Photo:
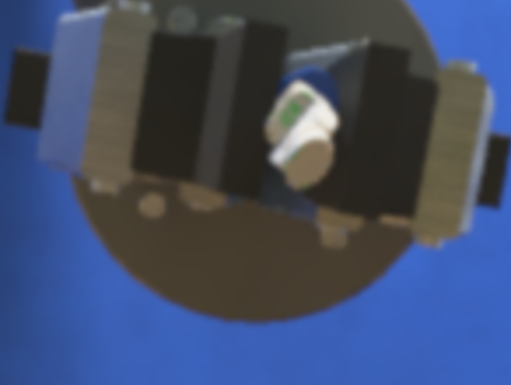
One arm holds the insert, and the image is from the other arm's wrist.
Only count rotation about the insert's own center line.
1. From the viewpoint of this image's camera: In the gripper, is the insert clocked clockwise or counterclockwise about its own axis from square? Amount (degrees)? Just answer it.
29.2 deg clockwise
